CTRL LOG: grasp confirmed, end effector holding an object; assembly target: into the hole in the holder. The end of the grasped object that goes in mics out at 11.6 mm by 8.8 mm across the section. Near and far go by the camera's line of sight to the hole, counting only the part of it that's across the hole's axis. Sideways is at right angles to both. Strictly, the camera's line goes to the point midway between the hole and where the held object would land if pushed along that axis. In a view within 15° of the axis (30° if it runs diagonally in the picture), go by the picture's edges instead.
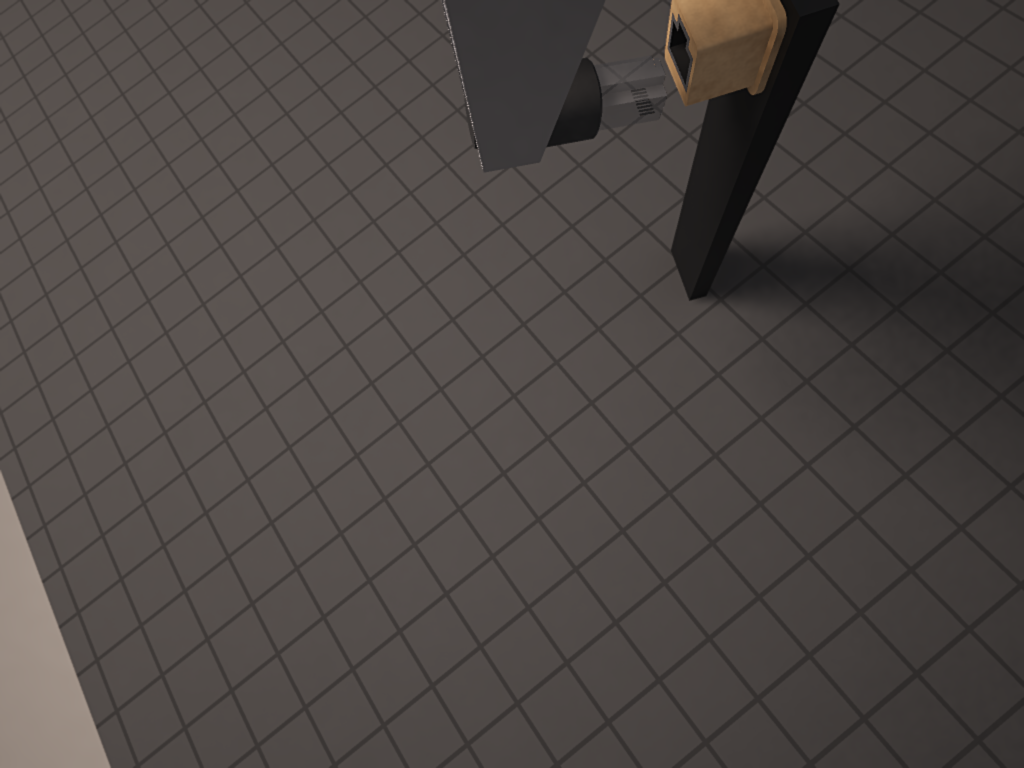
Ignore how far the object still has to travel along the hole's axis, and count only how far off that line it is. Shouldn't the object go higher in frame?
Yes
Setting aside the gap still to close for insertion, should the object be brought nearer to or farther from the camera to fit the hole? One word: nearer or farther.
farther
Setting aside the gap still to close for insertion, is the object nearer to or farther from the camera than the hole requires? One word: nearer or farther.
nearer
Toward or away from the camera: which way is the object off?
Toward the camera
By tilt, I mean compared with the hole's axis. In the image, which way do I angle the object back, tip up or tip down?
Tip up
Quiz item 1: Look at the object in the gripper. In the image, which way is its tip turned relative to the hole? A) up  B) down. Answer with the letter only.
B
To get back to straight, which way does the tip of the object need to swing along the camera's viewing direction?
Toward the camera
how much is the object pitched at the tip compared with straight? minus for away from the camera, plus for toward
-7°
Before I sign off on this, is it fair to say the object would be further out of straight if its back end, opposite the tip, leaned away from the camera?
No
